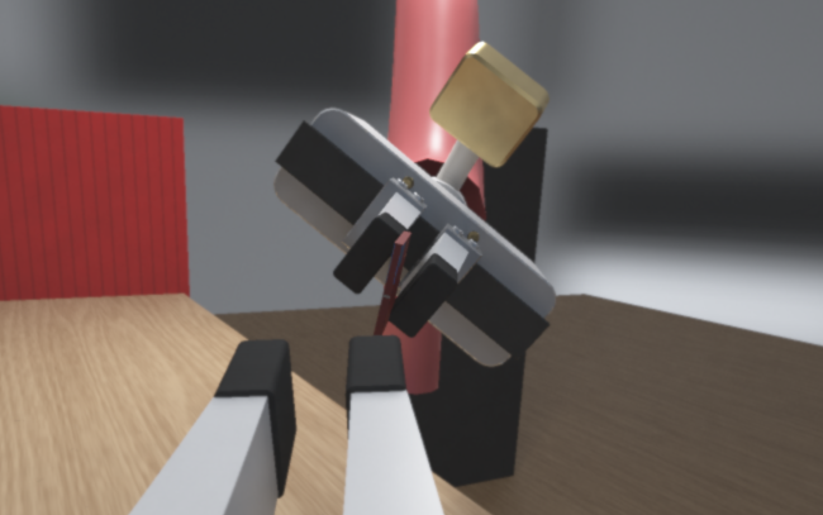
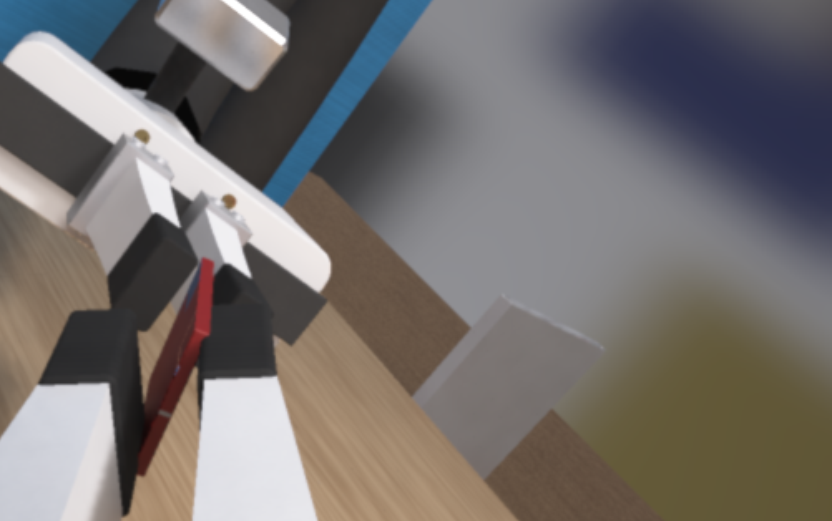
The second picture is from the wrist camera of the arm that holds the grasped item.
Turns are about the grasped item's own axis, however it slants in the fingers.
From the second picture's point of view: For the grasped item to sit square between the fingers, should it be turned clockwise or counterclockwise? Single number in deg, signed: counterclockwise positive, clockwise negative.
26
